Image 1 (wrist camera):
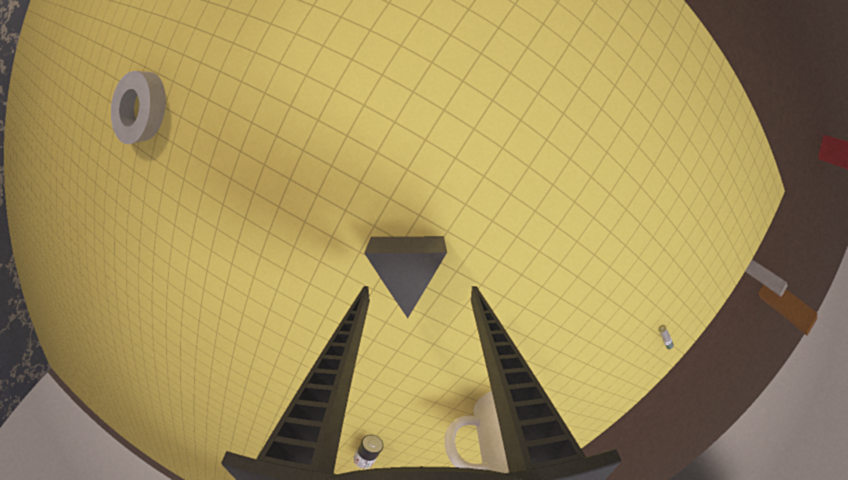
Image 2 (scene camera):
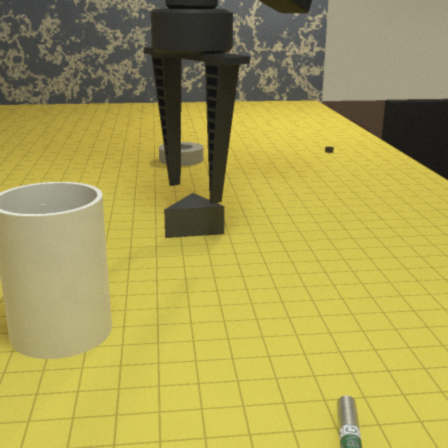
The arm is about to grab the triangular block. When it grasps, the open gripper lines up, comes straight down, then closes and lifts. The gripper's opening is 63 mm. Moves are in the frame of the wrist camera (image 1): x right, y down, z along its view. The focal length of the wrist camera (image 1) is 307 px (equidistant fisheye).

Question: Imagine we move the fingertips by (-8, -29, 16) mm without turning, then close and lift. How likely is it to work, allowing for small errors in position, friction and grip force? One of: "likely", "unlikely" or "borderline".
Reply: likely

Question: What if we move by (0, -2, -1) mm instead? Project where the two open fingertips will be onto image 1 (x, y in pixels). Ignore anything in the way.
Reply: (368, 290) and (471, 290)

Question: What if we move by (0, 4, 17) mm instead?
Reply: (373, 296) and (467, 295)

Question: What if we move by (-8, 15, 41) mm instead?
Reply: (369, 304) and (452, 304)

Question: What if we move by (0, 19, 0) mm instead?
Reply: (370, 323) and (470, 323)

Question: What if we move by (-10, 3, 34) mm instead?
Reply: (363, 289) and (449, 290)

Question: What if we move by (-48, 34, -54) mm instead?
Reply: (264, 371) and (384, 382)

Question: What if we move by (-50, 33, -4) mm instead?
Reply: (296, 340) and (390, 345)
